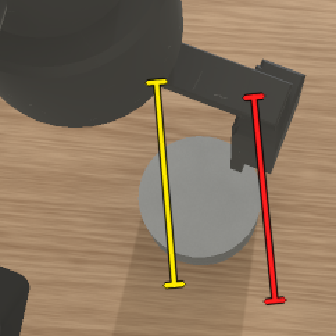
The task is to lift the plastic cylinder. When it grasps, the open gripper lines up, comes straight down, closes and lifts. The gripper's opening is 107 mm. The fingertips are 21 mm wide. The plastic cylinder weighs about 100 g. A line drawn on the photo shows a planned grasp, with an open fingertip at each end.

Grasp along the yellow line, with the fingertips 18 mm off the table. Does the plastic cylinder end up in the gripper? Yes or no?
Yes
